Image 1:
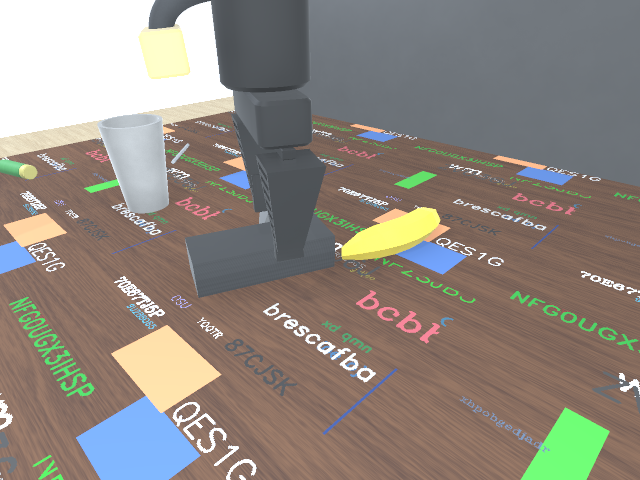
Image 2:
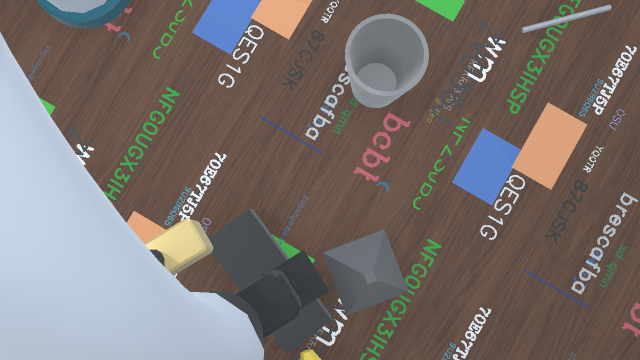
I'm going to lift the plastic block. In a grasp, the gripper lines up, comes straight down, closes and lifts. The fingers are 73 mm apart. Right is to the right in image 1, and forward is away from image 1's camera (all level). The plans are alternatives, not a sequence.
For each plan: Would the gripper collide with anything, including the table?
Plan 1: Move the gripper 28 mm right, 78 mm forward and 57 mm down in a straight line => Yes.
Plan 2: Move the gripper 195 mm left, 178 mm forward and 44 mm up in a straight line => Yes.
